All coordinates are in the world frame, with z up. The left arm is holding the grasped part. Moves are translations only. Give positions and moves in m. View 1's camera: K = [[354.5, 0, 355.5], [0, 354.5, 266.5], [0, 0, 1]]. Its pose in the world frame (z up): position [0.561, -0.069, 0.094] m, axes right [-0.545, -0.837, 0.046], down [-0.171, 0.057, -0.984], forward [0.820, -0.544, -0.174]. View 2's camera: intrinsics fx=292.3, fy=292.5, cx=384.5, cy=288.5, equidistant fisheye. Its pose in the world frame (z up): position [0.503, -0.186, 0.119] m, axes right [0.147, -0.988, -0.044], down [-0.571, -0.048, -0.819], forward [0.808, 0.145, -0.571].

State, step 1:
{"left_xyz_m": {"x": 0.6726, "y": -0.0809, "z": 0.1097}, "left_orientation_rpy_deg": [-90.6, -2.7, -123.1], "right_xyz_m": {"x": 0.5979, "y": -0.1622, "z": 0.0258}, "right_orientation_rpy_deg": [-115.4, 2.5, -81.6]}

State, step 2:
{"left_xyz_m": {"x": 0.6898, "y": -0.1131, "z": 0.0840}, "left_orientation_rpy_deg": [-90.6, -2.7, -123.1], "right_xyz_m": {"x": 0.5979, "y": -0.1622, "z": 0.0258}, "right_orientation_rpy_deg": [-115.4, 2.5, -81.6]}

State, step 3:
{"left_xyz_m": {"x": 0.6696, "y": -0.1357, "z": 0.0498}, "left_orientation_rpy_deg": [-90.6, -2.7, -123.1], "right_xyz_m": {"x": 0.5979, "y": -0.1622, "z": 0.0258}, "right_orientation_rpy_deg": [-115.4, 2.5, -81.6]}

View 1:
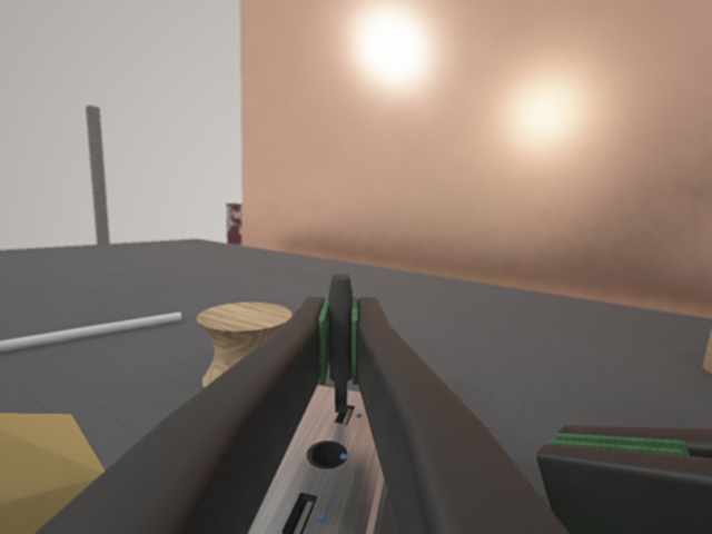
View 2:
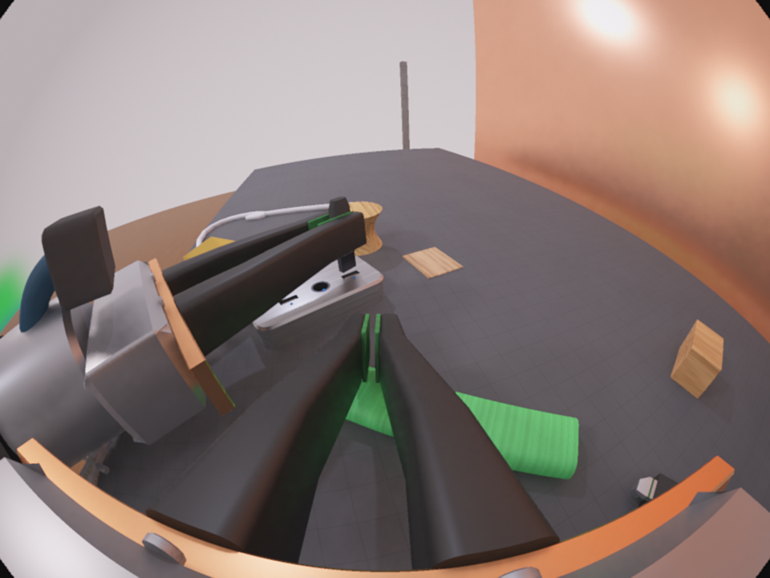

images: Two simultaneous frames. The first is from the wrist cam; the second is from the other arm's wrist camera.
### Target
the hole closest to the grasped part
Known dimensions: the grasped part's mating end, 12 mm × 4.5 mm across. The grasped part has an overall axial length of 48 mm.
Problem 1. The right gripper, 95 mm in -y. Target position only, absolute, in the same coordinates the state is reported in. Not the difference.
{"x": 0.5979, "y": -0.2572, "z": 0.0258}
